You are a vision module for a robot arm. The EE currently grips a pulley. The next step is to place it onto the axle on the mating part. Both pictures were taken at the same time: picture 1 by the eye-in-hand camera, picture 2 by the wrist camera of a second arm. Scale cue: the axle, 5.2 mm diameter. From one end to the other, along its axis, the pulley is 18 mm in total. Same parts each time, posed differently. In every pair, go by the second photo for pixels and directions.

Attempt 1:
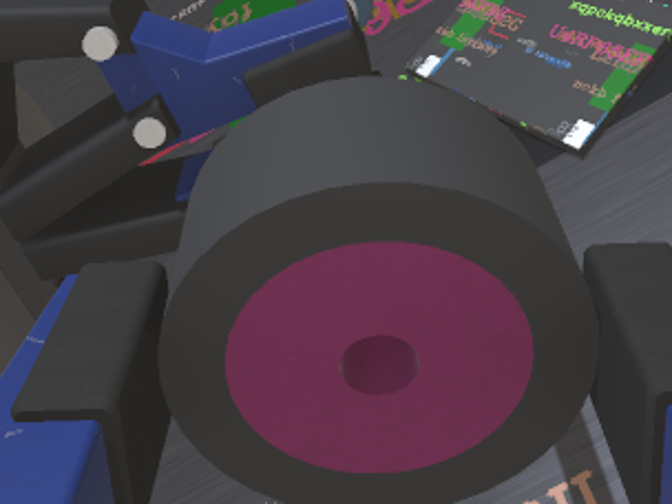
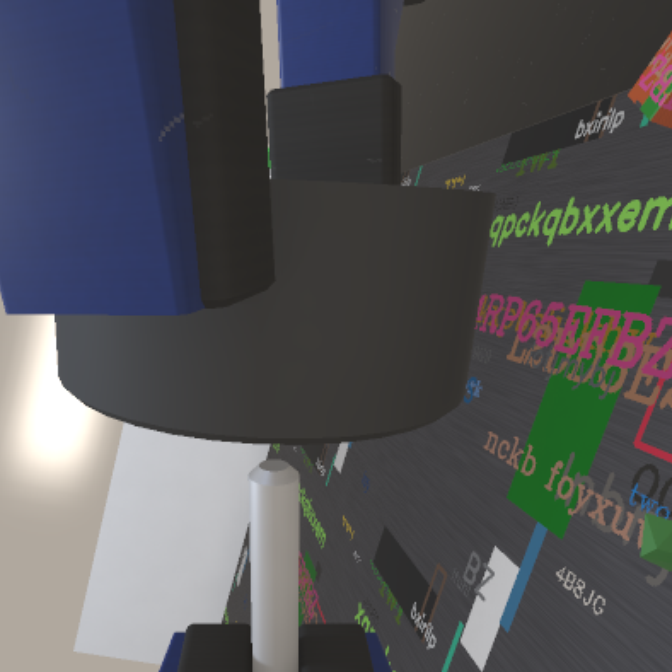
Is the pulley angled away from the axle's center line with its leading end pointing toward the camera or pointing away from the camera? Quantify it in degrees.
0°
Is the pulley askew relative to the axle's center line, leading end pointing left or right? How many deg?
left, 3°
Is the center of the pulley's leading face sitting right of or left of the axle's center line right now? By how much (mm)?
left, 1 mm

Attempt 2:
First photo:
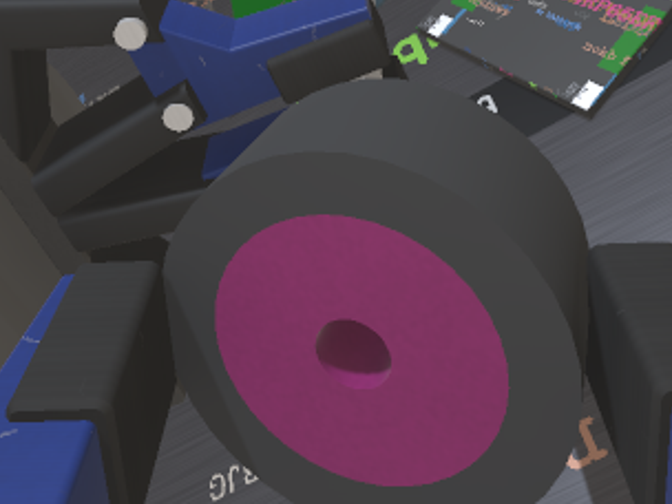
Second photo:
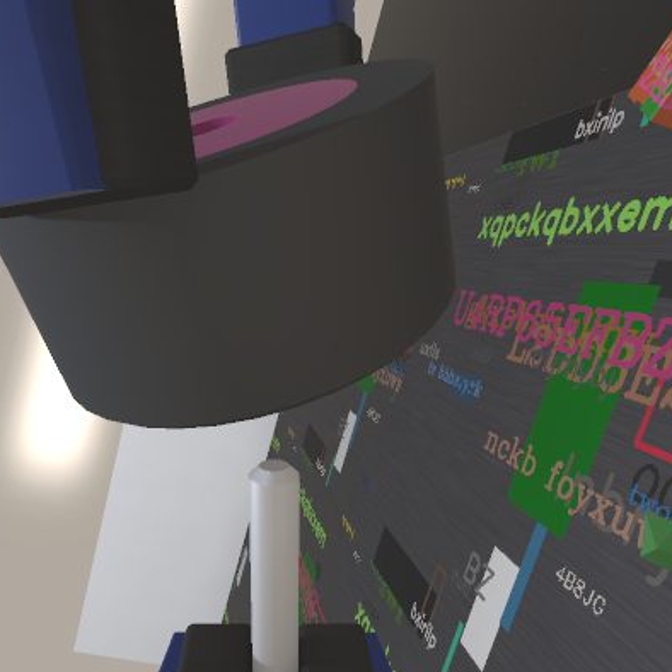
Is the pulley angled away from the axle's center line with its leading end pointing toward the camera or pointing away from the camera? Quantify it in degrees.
away, 14°
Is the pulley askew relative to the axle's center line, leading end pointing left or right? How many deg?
right, 14°
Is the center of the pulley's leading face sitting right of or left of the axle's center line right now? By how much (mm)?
left, 2 mm

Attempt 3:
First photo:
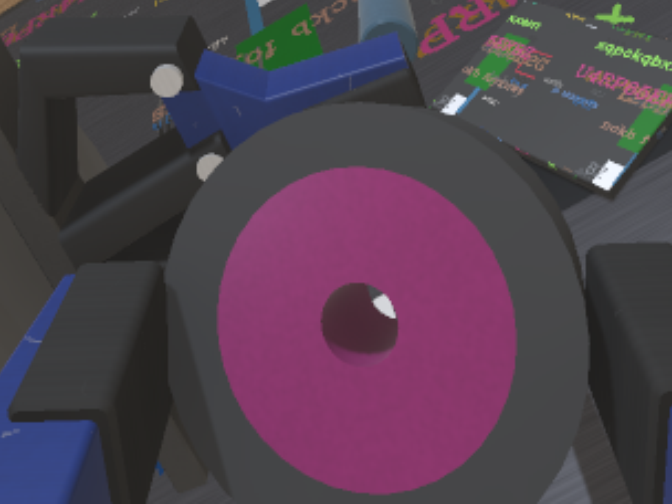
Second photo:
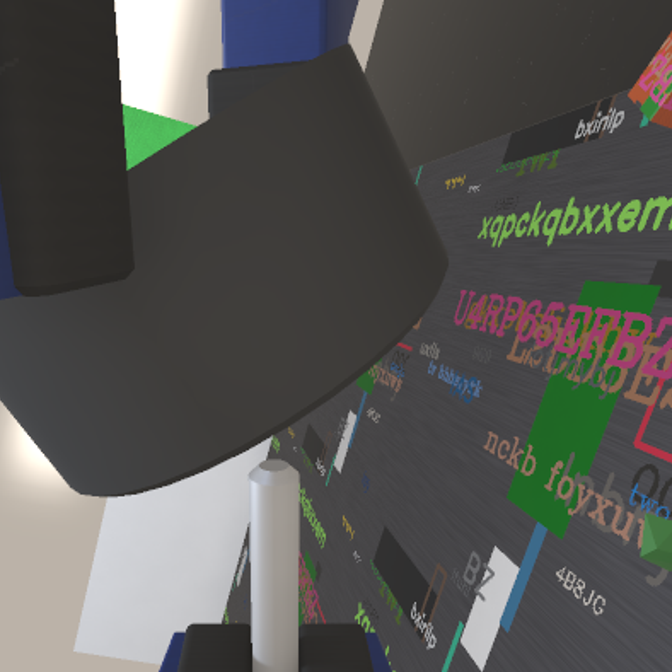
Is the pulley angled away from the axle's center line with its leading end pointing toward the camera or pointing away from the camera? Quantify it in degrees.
away, 4°
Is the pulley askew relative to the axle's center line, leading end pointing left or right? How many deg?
right, 30°
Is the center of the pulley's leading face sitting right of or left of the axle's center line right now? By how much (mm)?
left, 2 mm

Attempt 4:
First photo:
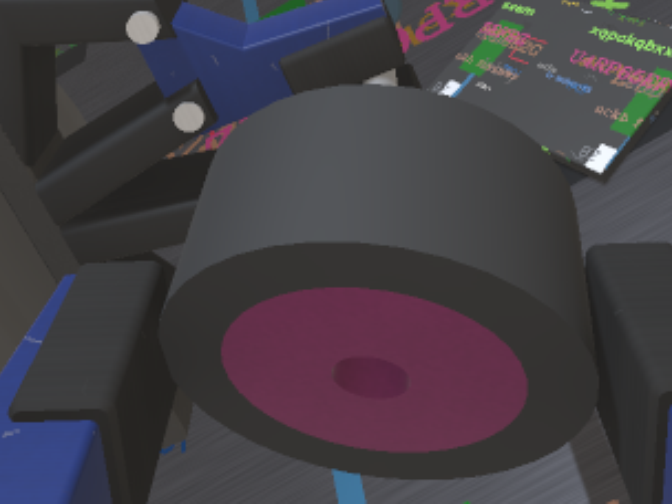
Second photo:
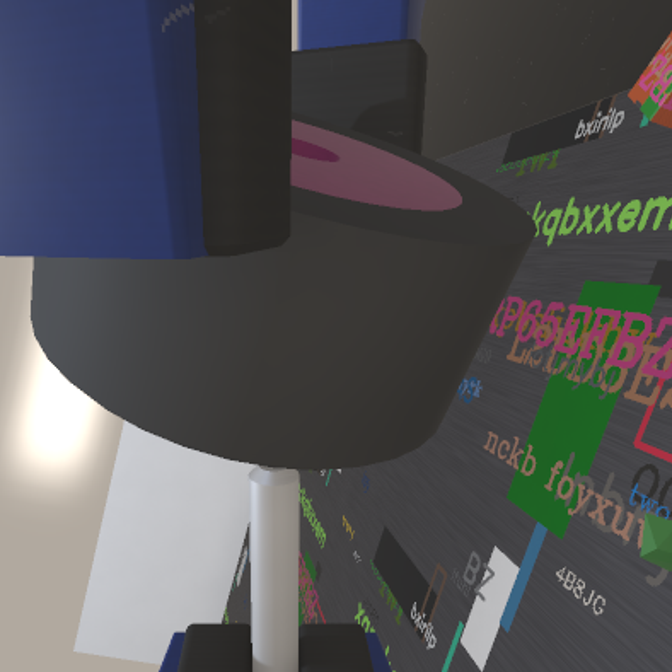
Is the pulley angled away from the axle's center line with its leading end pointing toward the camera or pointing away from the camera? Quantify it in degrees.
away, 15°
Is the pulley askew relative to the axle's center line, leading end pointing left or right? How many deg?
left, 15°
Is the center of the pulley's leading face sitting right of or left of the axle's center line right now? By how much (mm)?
left, 3 mm

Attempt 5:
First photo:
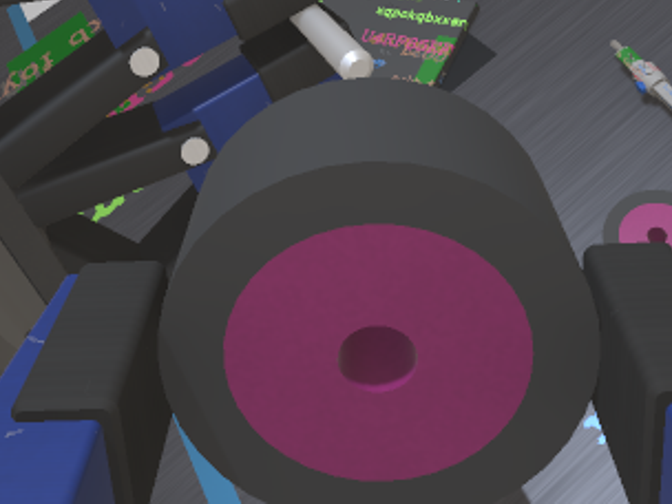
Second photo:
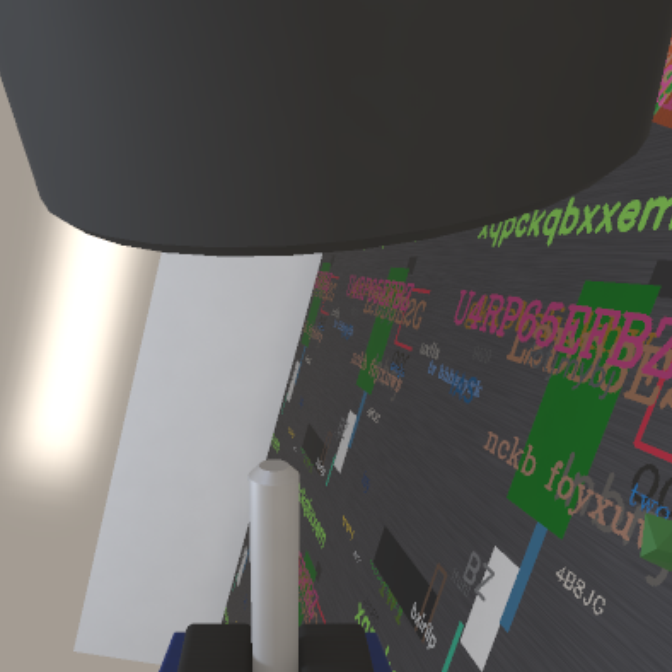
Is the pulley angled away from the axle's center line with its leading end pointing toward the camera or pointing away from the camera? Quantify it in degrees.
away, 18°
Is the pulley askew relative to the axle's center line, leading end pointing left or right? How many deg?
right, 5°
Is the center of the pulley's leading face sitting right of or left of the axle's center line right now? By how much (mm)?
right, 4 mm

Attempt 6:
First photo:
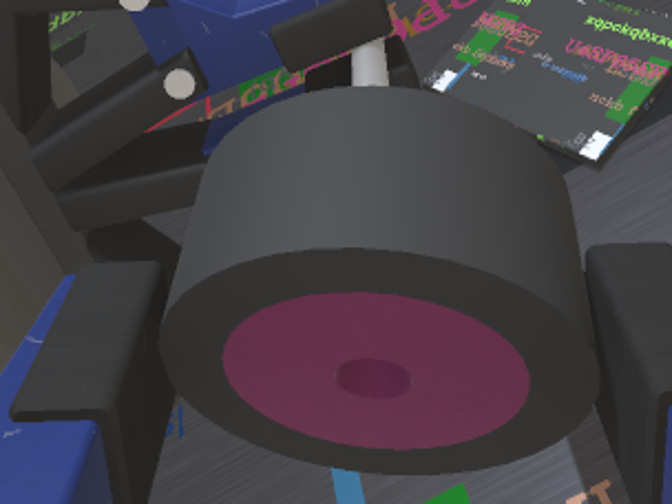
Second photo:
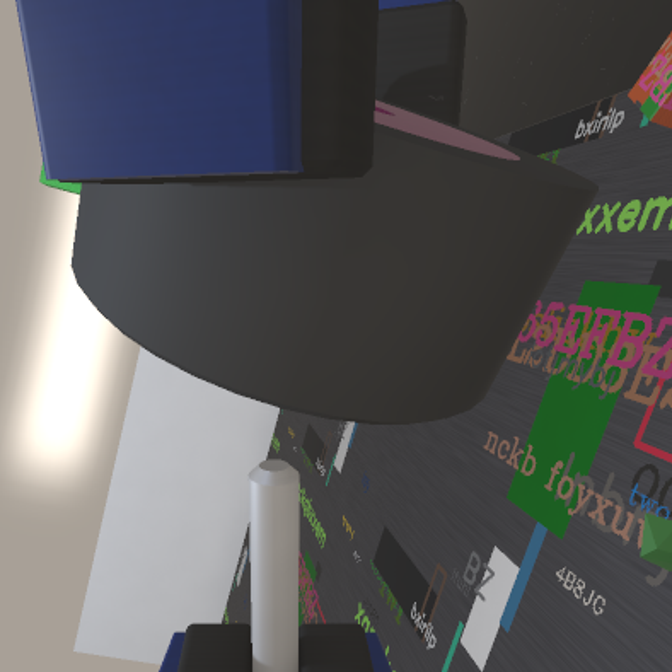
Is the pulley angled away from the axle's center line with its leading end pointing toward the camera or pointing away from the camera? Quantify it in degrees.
away, 13°
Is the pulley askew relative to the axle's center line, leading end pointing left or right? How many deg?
left, 17°
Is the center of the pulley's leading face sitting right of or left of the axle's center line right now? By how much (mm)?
right, 1 mm
